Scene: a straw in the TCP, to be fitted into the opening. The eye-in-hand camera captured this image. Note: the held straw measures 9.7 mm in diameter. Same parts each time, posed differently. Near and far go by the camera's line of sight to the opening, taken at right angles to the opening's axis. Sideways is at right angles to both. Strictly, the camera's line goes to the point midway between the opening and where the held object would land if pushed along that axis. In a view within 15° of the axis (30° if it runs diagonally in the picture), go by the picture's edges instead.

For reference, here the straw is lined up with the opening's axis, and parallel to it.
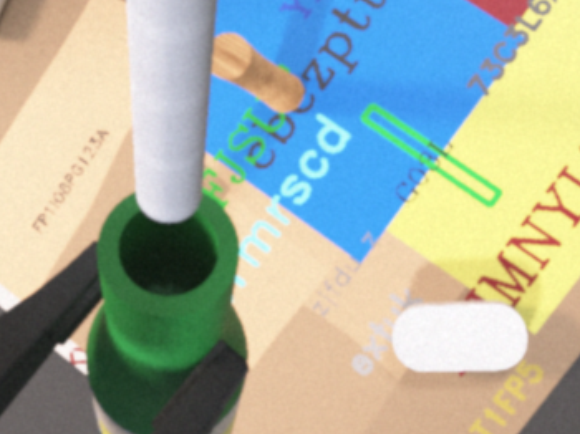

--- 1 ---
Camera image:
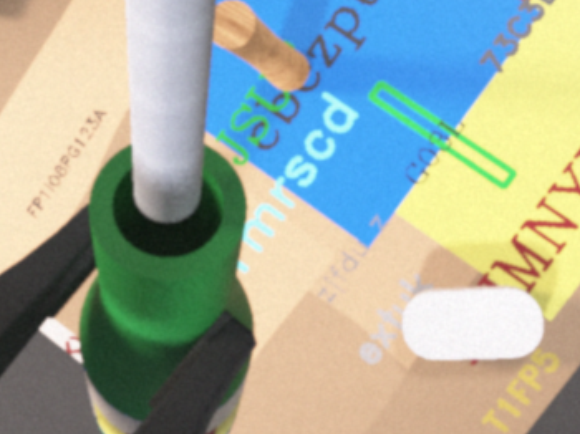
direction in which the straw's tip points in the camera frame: [0.00, 0.41, 0.91]

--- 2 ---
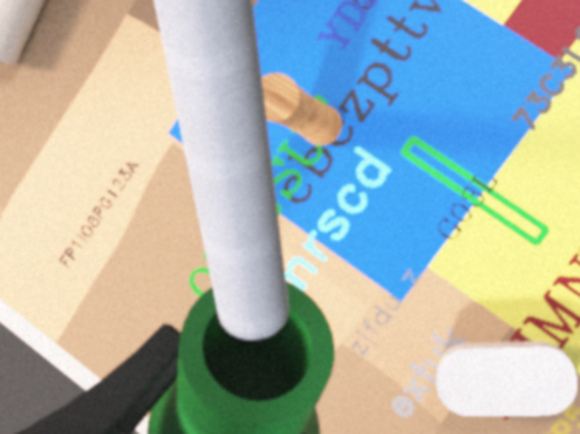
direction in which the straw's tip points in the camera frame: [0.16, 0.65, 0.75]

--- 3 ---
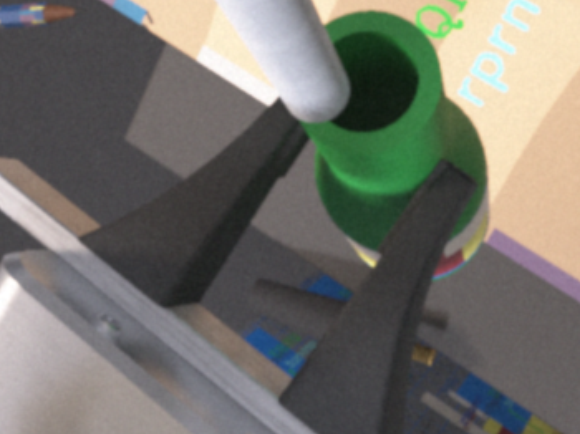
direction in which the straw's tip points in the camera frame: [0.29, 0.19, 0.94]

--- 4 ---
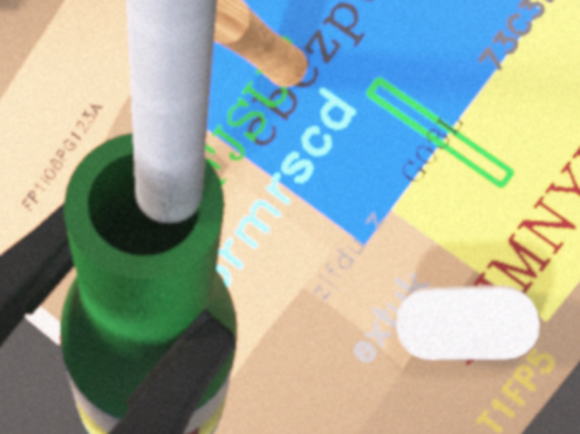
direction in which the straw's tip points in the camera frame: [0.00, 0.41, 0.91]

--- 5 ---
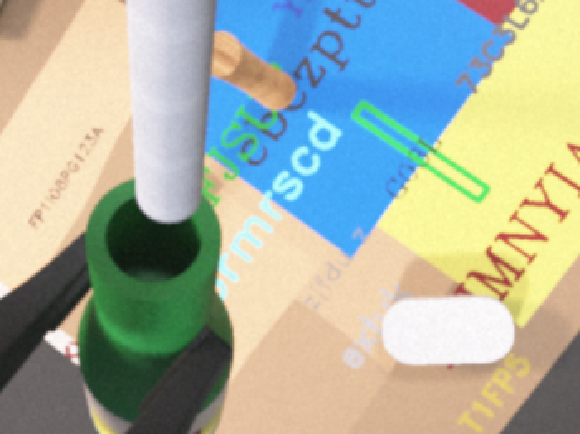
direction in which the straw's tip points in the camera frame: [0.00, 0.41, 0.91]

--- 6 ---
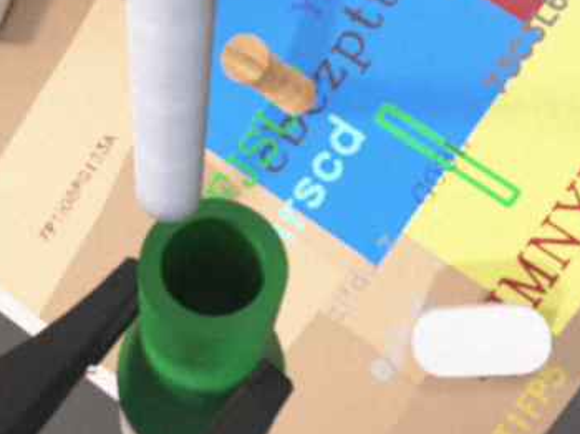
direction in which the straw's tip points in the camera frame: [0.00, 0.41, 0.91]

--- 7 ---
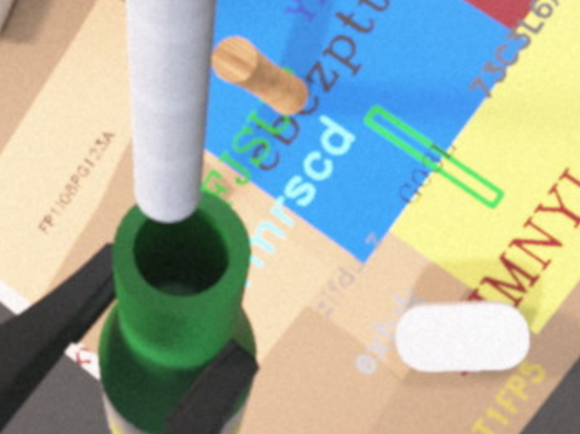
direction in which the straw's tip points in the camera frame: [0.00, 0.41, 0.91]
